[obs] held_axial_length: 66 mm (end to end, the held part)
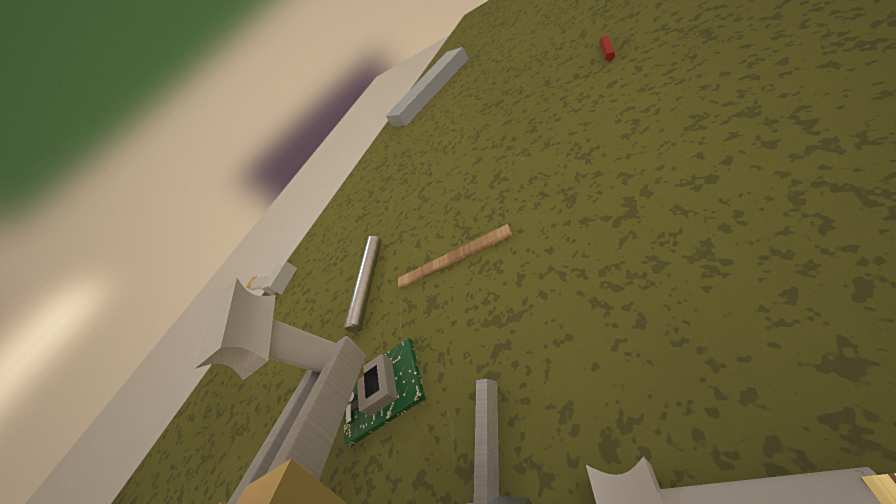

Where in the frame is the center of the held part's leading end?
x=357, y=367

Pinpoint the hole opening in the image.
x=371, y=381

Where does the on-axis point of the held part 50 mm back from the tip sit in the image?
x=260, y=334

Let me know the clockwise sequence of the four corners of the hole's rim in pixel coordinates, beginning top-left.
x=363, y=373, x=376, y=364, x=379, y=390, x=365, y=399

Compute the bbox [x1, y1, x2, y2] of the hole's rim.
[363, 364, 379, 399]

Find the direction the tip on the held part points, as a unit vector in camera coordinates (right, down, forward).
[0.55, 0.49, 0.68]

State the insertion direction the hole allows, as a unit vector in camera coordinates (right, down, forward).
[0.53, 0.58, 0.61]

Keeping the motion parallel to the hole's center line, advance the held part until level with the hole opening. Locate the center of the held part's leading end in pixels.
x=375, y=376

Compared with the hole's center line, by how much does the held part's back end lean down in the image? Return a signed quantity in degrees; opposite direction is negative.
+6

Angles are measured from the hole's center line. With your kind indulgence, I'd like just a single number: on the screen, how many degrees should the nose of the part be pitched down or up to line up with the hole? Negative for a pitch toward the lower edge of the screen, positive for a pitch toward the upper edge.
-6°

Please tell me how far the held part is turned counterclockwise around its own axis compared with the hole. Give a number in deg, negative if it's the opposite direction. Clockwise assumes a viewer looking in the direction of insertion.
-2

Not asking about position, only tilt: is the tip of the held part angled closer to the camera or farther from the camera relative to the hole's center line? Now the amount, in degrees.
farther, 2°

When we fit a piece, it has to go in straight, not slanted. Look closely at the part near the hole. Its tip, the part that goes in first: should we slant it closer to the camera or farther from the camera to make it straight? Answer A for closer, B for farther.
A
